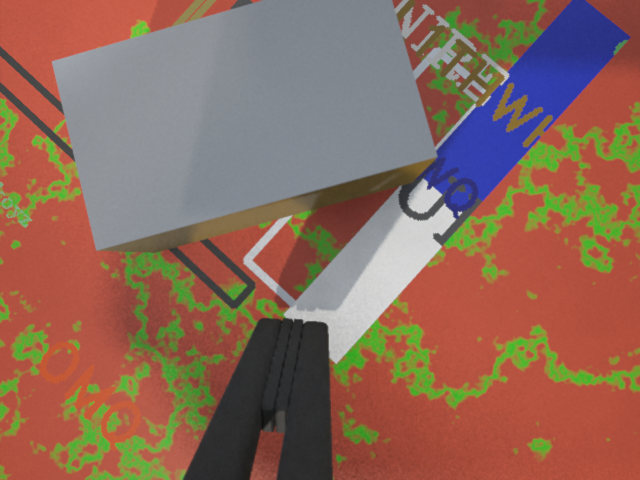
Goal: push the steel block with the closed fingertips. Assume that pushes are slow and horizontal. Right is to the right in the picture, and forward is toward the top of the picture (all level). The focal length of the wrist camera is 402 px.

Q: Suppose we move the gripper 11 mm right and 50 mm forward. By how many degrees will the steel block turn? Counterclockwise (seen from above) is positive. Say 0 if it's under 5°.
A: 28
